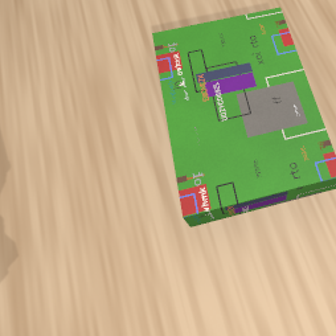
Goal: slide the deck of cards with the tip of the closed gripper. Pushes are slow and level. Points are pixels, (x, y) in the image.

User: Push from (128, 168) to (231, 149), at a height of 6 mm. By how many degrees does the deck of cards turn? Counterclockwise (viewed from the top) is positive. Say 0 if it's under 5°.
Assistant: 26
